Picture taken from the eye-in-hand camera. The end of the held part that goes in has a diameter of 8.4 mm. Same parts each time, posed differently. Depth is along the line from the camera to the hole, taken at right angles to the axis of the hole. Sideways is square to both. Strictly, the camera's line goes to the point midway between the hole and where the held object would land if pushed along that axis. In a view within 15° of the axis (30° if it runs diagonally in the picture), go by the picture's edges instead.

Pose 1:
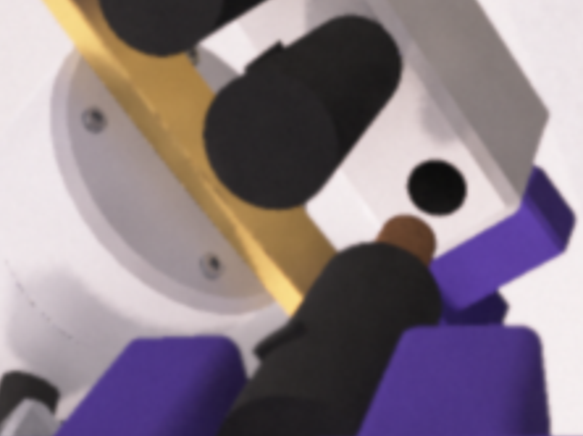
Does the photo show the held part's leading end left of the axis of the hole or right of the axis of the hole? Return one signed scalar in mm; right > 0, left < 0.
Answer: 0

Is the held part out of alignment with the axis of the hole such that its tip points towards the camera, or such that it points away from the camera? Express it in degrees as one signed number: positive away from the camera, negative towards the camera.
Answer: 2

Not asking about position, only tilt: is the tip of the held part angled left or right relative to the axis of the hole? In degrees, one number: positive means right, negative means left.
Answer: -1

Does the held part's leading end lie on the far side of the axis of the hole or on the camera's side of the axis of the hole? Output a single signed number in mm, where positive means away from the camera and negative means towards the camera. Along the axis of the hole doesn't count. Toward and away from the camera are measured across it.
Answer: 0

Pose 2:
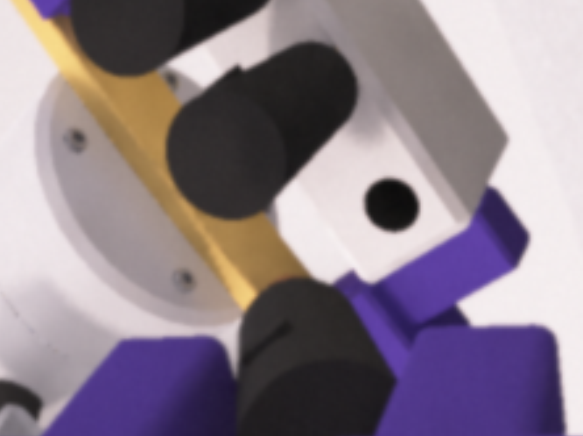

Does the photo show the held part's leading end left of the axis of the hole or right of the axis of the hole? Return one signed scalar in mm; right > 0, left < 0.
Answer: -8

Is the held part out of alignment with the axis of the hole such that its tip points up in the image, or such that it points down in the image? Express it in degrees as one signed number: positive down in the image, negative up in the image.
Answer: 9

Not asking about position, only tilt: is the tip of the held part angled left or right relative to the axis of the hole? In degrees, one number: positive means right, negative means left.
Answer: -25

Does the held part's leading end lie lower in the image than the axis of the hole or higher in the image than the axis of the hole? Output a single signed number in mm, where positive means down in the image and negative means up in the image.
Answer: 3

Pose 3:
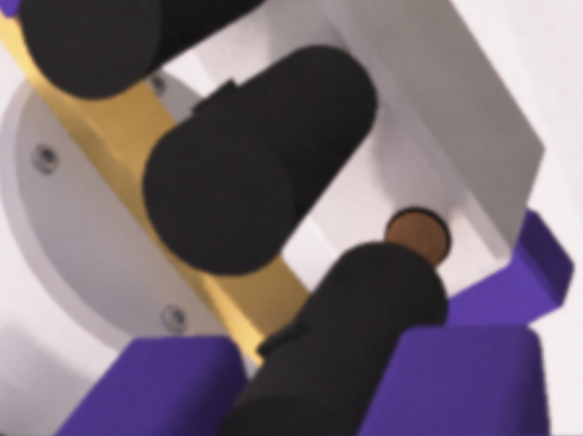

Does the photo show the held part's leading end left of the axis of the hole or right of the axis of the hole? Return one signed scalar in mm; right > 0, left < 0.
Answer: 0

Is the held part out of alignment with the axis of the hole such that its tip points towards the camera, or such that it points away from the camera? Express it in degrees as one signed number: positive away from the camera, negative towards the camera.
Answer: 0

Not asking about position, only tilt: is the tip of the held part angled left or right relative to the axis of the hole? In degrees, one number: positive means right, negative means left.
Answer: 0

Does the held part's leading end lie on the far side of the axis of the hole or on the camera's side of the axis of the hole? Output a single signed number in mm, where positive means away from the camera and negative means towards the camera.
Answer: 0

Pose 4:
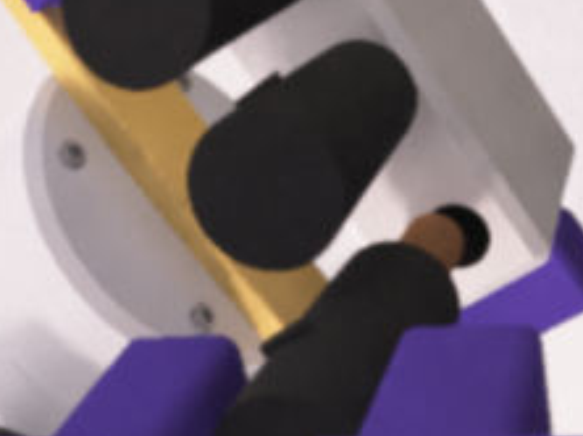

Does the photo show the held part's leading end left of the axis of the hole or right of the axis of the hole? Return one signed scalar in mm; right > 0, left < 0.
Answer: -2

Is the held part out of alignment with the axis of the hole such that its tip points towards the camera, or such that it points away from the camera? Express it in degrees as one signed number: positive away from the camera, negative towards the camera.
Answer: -2

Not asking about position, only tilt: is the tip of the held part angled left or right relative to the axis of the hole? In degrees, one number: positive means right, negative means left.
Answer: 3

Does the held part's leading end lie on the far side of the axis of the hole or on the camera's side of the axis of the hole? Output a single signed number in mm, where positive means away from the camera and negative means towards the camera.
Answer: 2

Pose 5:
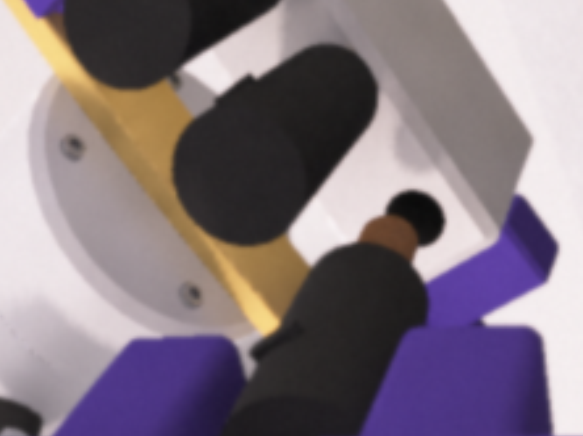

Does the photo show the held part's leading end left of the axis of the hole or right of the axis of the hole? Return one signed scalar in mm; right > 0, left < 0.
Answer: -2

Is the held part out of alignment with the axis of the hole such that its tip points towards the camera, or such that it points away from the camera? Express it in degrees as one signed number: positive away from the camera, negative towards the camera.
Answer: 3

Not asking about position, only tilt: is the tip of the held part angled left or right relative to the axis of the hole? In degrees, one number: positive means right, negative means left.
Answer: -4

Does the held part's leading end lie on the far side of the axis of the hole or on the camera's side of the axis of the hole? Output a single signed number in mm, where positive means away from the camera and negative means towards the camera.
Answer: -2

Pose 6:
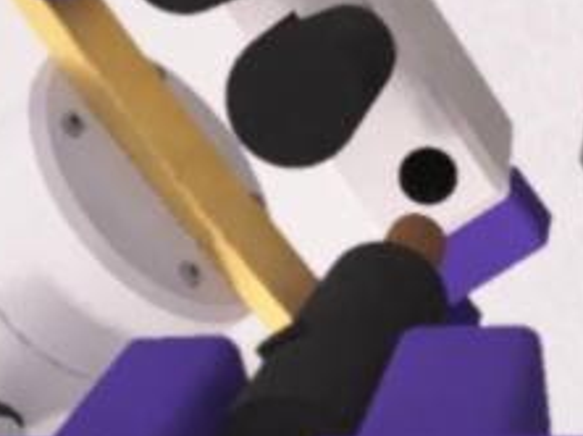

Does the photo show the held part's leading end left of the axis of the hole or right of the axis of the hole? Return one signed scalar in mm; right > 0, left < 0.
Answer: 2

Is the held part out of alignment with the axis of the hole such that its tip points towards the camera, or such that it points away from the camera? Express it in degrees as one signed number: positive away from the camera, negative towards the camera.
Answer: -7

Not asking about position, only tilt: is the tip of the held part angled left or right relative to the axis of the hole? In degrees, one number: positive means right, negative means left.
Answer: 5

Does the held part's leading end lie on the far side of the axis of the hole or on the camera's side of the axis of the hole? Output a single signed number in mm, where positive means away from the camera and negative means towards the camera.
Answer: 3

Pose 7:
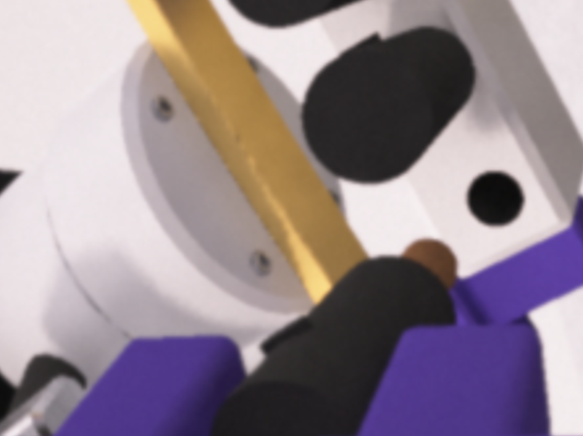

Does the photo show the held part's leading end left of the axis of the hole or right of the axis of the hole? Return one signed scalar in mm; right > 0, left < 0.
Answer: -3

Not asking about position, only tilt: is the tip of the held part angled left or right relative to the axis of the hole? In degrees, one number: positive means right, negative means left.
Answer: 2

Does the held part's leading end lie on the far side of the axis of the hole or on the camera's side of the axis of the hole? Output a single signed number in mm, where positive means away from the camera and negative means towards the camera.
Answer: 4

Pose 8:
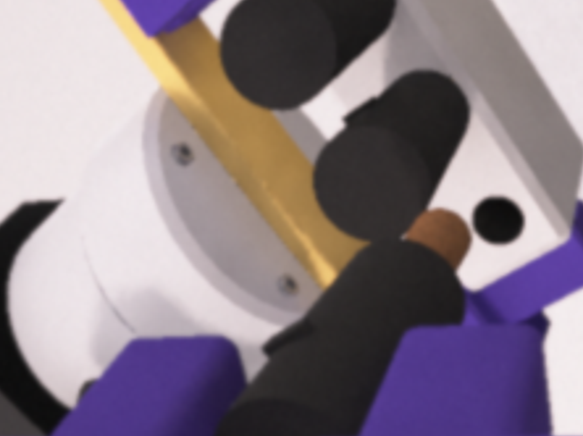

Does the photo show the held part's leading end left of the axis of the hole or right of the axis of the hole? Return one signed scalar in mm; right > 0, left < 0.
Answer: -7

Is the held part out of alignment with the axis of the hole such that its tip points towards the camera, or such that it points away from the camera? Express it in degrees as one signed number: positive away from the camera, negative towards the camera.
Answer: -3

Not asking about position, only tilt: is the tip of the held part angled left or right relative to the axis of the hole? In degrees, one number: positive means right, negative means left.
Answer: 4

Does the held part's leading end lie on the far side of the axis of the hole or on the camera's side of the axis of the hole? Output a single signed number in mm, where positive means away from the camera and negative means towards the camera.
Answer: -12
